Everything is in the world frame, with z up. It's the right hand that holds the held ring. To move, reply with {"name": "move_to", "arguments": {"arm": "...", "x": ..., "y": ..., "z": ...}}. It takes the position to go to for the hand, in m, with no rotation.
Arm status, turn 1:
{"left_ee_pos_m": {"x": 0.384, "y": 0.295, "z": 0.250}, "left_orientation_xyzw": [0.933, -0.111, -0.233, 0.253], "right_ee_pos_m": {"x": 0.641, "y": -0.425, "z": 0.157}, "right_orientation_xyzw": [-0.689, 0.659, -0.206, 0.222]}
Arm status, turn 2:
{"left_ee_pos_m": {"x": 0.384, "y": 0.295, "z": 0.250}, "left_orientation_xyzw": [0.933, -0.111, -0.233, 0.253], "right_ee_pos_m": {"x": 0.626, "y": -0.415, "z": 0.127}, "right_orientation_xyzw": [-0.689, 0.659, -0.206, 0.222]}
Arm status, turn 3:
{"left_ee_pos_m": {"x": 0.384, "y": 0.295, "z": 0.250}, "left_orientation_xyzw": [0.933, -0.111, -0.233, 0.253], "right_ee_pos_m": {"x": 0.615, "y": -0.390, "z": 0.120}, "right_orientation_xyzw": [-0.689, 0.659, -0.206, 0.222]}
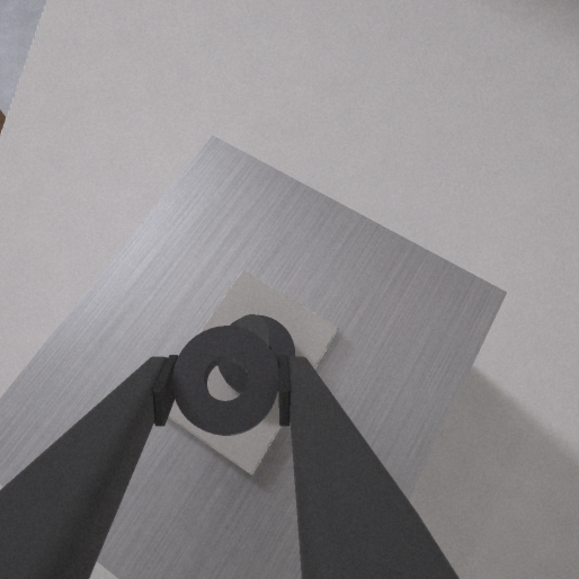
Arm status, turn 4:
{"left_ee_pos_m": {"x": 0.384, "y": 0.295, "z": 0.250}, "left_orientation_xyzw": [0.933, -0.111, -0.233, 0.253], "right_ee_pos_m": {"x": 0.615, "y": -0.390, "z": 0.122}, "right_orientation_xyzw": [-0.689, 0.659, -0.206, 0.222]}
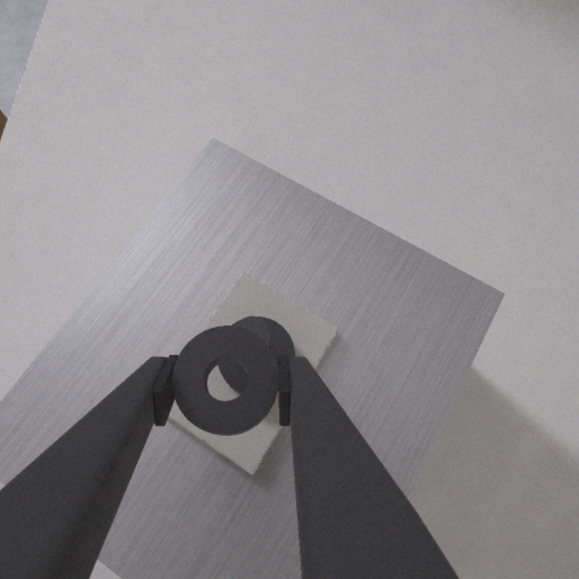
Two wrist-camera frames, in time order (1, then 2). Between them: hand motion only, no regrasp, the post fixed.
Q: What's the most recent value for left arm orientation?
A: [0.933, -0.111, -0.233, 0.253]
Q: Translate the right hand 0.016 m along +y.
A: {"name": "move_to", "arguments": {"arm": "right", "x": 0.615, "y": -0.374, "z": 0.122}}
